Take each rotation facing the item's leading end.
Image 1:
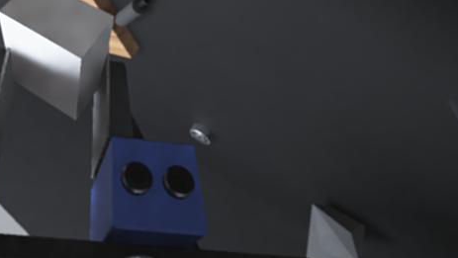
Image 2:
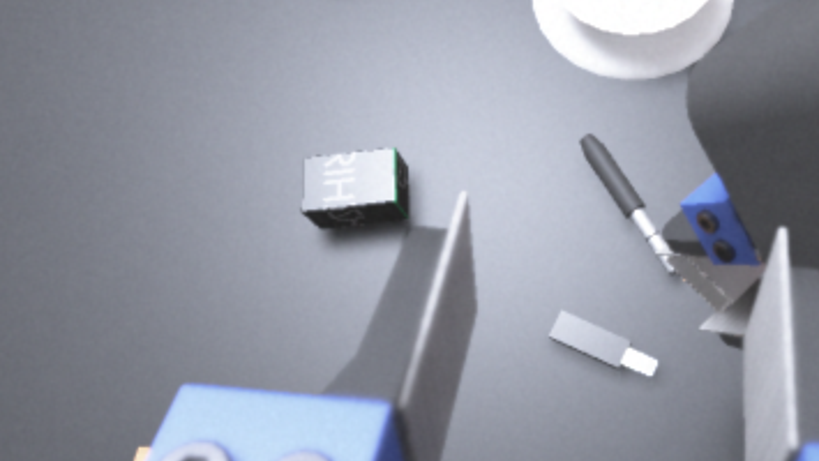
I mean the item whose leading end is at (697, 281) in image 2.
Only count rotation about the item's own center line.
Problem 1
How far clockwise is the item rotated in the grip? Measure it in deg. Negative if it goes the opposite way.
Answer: -30
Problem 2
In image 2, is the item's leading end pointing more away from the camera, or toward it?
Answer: toward
